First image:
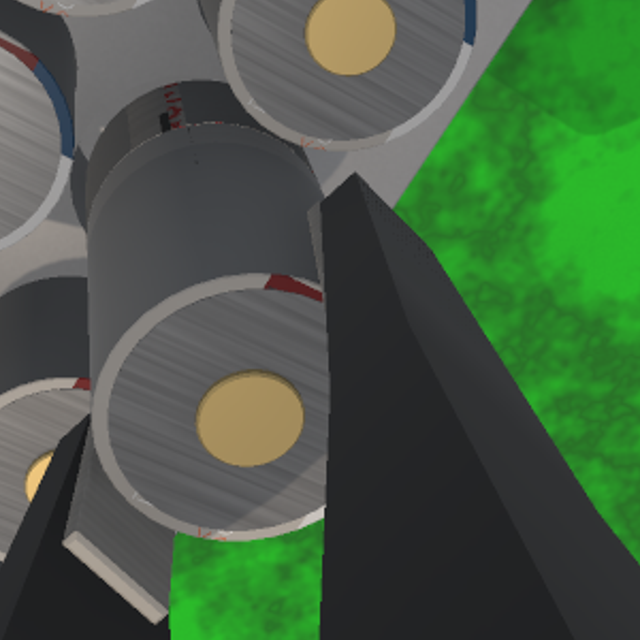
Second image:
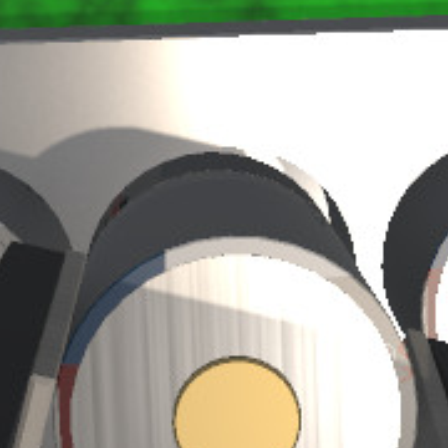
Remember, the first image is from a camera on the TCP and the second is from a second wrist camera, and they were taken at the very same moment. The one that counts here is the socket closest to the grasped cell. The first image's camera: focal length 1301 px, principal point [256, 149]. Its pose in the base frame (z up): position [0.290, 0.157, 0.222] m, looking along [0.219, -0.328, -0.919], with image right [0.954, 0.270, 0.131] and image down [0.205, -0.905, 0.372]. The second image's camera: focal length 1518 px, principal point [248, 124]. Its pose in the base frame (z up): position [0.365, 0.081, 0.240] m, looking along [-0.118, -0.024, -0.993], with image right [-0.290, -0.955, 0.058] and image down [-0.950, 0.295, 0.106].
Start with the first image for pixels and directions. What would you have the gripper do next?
Move the grasped cell 2.1 mm left and 1.4 mm away from the camera. Then slide it straight in.
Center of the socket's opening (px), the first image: [182, 181]
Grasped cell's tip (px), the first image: [197, 184]
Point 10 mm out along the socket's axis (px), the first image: [188, 208]
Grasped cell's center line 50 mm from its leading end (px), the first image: [237, 360]
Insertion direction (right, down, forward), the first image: [-0.13, -0.37, 0.92]
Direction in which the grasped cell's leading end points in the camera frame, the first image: [-0.13, -0.37, 0.92]
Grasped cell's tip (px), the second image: [213, 277]
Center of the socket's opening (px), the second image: [230, 273]
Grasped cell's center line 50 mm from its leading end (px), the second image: [230, 384]
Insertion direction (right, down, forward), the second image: [-0.06, -0.11, 0.99]
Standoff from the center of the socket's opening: 5.6 mm
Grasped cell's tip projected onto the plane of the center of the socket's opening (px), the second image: [211, 269]
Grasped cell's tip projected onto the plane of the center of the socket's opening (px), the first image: [194, 169]

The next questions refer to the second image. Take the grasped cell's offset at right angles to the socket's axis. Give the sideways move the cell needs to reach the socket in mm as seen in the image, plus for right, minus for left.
+2.5 mm

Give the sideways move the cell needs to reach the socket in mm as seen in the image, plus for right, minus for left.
+2.5 mm
